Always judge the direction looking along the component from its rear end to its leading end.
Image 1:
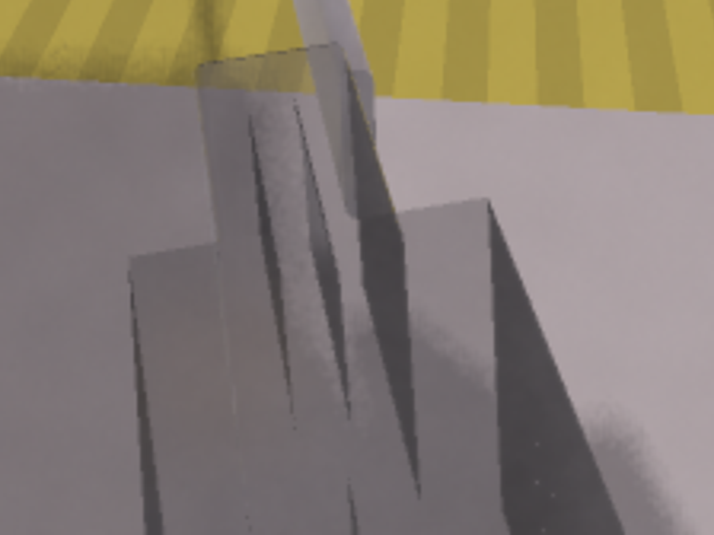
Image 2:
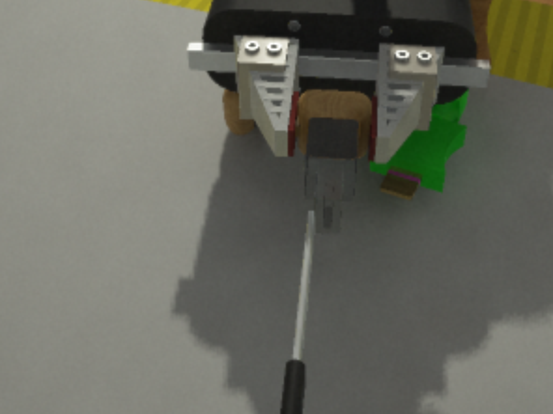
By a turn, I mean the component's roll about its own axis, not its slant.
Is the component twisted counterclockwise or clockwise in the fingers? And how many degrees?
0.0 degrees
